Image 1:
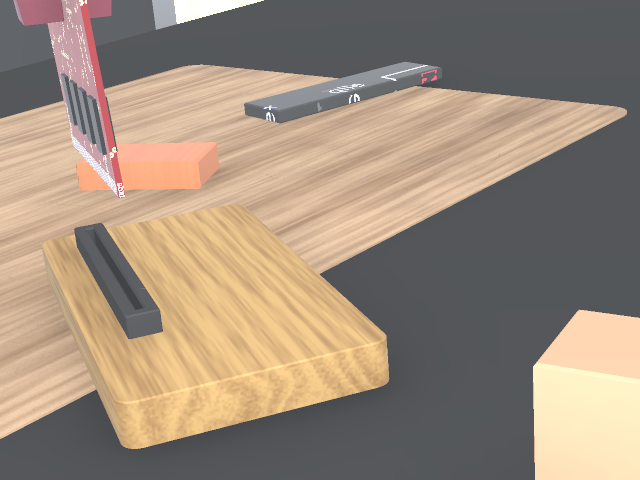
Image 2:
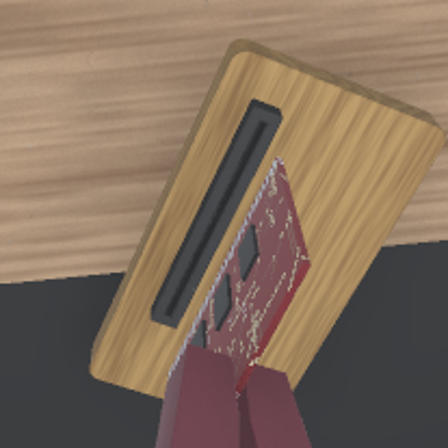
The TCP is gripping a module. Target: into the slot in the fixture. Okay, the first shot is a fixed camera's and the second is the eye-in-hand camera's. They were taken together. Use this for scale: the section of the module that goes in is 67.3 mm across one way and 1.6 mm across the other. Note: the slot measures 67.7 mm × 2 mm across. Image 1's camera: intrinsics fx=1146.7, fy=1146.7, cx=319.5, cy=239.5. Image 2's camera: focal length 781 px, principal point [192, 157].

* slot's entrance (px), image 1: [112, 264]
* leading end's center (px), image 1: [96, 169]
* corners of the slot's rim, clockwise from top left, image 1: [87, 229], [93, 228], [143, 305], [135, 307]
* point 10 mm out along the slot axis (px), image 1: [107, 229]
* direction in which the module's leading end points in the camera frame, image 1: [0.13, 0.94, 0.32]
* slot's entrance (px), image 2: [212, 226]
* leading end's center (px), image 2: [221, 273]
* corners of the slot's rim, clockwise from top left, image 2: [258, 124], [265, 127], [171, 315], [165, 313]
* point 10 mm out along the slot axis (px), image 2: [214, 245]
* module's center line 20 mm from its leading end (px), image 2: [224, 319]
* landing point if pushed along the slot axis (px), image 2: [216, 219]
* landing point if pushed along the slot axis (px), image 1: [111, 261]
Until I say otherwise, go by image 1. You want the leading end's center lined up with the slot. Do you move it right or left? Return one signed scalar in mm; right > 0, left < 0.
0.2
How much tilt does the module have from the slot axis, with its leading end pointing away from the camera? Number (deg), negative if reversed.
-2
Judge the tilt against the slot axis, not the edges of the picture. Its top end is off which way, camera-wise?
Away from the camera.
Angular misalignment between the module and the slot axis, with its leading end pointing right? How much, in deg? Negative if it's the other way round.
3
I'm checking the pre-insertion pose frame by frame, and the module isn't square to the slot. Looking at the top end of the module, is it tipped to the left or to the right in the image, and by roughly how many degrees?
To the left, about 3°
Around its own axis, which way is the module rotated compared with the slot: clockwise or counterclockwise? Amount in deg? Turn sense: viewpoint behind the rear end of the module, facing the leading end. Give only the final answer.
0°
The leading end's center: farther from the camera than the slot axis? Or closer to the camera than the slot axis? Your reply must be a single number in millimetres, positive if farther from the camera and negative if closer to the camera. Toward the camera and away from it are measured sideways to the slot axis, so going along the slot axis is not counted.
2.4
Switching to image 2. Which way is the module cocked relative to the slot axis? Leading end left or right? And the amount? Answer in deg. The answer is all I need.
1° right
